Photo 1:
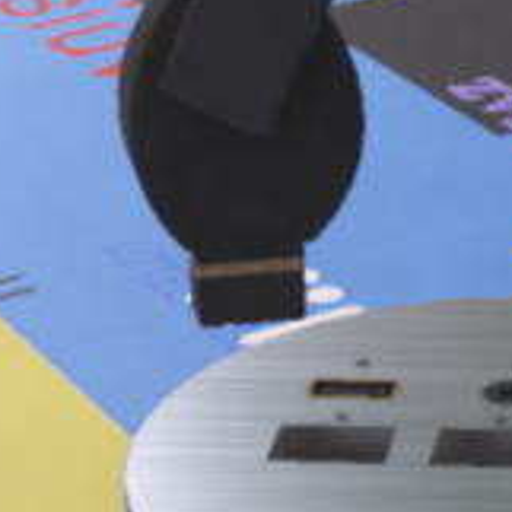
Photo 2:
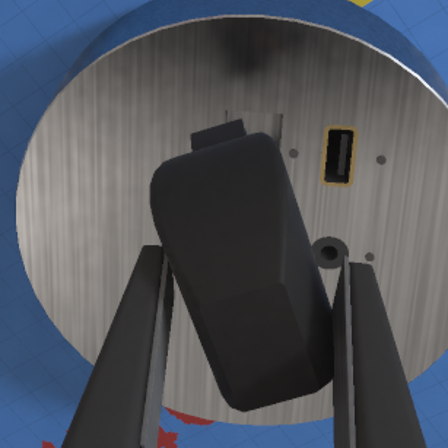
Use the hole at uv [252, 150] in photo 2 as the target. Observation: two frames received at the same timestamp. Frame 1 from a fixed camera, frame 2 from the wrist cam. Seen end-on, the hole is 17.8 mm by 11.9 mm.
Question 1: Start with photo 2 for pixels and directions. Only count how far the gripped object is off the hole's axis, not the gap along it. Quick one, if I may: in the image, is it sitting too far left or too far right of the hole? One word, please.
left
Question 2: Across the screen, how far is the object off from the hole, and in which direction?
4.5 mm to the left
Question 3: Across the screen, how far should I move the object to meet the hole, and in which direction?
4.5 mm to the right
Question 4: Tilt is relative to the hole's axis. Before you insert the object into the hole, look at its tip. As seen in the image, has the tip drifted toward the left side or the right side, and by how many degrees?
The left side, 8 degrees
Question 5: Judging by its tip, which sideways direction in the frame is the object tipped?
Left
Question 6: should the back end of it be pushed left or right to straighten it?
left
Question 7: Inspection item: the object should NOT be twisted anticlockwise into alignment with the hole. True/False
True
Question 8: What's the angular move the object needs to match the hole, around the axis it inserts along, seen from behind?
19 degrees clockwise
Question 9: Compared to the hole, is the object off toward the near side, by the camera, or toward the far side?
Toward the near side, 9.9 mm.
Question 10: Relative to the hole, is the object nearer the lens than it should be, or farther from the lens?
Nearer
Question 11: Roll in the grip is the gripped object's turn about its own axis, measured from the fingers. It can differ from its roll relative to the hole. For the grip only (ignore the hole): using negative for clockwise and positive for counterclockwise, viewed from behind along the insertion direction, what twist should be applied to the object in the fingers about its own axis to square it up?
-19°
